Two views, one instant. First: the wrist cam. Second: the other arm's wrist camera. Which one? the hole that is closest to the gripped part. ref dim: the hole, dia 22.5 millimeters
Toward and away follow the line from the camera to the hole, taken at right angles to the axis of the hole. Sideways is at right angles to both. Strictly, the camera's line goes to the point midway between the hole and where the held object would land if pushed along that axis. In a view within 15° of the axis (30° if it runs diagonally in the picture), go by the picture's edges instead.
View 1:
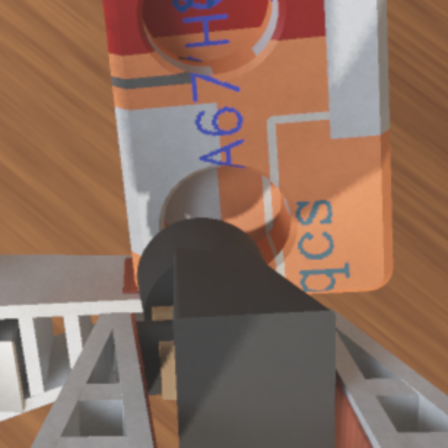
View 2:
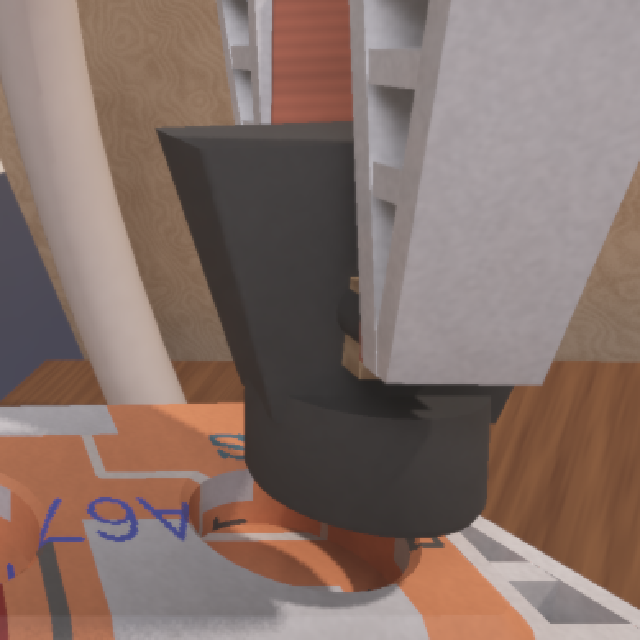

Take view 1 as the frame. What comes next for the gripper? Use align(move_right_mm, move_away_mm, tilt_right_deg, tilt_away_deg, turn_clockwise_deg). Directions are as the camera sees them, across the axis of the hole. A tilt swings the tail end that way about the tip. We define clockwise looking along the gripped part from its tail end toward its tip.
align(6.7, -2.5, -4, 0, 0)
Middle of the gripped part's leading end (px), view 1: (199, 271)
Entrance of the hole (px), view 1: (227, 225)
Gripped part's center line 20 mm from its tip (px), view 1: (225, 350)
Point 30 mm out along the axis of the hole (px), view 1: (260, 336)
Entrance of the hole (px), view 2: (293, 516)
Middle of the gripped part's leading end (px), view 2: (357, 481)
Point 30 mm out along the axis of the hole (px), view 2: (307, 265)
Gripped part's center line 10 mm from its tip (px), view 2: (359, 389)
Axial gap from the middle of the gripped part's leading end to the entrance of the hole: 8 mm
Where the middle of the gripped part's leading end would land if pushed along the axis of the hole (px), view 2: (352, 552)
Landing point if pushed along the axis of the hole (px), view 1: (193, 244)
